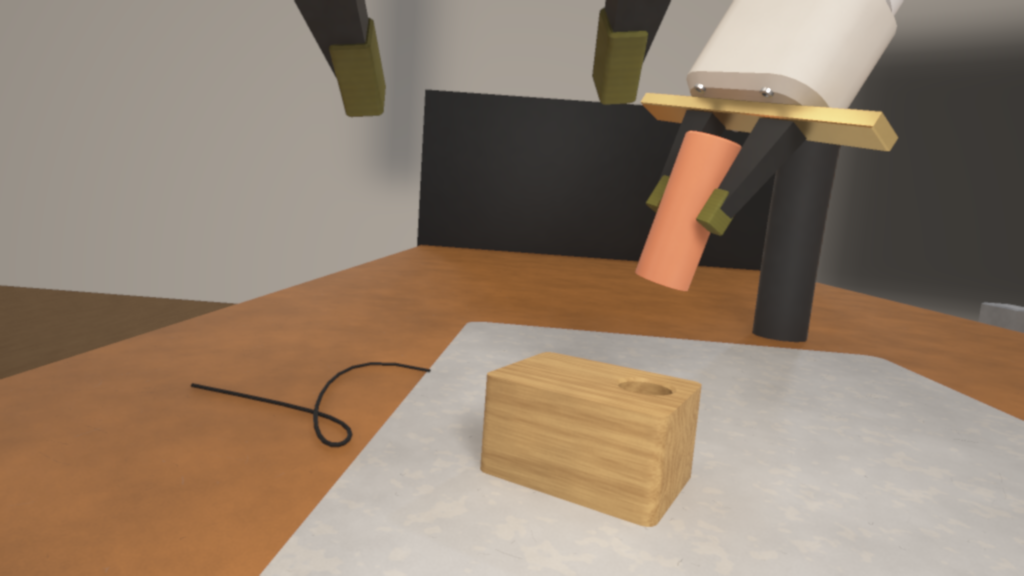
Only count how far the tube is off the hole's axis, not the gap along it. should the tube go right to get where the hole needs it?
no

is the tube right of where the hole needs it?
yes

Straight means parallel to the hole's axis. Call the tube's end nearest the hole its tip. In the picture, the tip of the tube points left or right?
left
